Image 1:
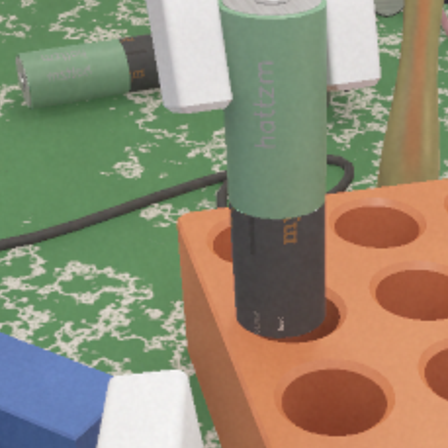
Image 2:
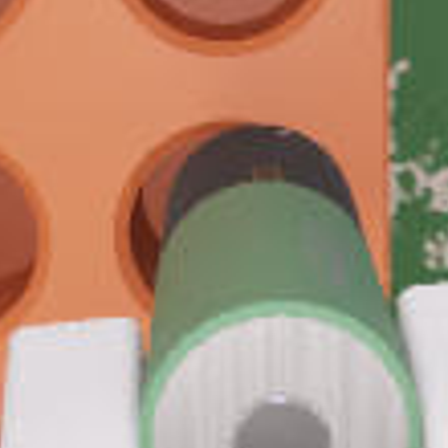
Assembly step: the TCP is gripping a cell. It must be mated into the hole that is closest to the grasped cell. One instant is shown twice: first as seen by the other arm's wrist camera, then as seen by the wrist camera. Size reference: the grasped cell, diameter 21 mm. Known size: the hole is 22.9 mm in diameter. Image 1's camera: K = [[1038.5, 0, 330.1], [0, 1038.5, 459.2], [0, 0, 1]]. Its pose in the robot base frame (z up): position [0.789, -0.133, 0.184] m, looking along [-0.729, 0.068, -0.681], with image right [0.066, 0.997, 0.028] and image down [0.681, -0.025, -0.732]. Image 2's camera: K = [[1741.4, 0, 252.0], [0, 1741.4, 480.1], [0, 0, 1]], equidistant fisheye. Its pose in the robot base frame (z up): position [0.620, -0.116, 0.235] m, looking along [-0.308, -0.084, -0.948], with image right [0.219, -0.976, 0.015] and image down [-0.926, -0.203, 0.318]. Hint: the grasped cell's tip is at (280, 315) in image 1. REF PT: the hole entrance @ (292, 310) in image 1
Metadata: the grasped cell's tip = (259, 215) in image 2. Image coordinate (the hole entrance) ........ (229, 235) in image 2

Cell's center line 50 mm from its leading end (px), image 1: (274, 103)
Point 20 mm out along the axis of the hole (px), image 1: (292, 235)
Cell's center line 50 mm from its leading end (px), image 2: (273, 354)
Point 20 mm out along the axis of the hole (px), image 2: (230, 271)
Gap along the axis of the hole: 0.8 mm
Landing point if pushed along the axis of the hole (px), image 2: (259, 214)
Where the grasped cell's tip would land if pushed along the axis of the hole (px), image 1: (280, 317)
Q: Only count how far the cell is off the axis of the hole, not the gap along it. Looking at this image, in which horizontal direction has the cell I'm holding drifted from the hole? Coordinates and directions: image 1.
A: To the left.
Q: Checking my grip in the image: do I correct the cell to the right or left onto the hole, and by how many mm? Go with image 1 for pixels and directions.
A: Right, 2.7 mm
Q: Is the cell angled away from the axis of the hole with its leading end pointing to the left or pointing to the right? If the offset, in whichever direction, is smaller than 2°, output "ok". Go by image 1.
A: ok
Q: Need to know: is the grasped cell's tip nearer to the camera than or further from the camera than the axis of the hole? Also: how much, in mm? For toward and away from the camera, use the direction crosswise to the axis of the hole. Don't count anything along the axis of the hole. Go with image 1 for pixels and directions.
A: Nearer, 3.1 mm
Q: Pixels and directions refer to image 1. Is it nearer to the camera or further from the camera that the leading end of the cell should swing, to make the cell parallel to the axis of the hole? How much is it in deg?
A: Further, 3.5°
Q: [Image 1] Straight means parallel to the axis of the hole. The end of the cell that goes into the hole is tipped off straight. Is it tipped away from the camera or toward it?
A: toward
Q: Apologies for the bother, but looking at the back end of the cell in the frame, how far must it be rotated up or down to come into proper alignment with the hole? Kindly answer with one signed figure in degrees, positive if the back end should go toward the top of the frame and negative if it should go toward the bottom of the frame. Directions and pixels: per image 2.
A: +3.7°
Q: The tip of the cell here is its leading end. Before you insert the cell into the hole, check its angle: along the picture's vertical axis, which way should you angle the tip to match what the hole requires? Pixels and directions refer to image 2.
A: Down
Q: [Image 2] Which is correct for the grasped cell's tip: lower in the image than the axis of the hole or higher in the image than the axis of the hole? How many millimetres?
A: Higher, 2.4 mm
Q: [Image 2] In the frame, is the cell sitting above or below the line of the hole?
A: Above
